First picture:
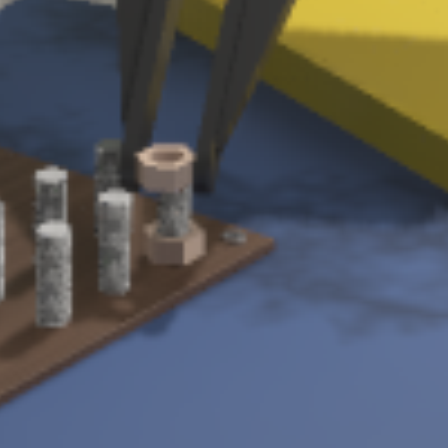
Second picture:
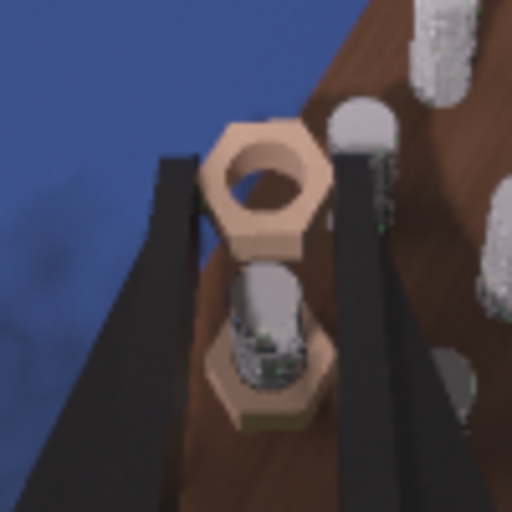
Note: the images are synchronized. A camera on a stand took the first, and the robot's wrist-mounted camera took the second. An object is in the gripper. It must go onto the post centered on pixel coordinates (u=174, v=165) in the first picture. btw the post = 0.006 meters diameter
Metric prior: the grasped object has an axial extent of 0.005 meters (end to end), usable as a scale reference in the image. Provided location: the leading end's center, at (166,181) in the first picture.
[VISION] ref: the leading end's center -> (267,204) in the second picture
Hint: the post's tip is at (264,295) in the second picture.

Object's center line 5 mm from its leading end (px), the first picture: (166,156)
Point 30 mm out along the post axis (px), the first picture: (177,15)
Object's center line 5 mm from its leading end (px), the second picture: (265,177)
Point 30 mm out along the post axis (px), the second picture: (244,107)
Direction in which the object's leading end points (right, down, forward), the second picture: [-0.05, 0.59, 0.80]
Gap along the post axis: 0.2 mm
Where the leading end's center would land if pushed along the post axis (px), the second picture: (267,205)
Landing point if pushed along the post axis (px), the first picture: (166,183)

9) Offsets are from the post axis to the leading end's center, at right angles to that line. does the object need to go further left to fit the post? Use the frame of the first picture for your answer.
no

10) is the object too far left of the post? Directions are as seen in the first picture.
yes

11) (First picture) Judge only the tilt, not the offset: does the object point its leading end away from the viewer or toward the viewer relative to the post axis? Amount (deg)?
1° toward

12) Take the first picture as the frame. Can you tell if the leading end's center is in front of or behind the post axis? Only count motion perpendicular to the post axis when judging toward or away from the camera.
In front
